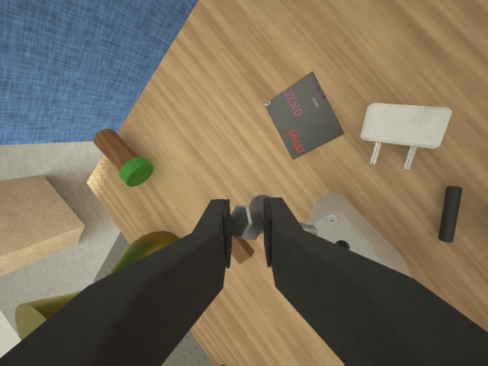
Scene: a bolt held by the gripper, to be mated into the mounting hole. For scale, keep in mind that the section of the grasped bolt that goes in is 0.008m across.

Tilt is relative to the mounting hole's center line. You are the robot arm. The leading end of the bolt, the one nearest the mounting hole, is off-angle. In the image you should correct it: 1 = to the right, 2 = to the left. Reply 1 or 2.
2
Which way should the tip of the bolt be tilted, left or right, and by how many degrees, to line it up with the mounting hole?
Left, 28 degrees
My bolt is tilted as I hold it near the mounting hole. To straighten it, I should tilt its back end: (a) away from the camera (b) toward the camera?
a
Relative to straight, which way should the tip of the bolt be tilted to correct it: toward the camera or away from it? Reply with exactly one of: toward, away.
toward
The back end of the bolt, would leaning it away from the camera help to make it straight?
Yes
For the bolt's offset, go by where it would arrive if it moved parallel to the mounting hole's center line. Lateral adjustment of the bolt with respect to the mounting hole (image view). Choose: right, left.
Right
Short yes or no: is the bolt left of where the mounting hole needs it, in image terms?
Yes
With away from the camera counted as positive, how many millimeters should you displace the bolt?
15.4 mm
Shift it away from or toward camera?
Away
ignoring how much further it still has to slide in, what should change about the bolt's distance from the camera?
make it farther
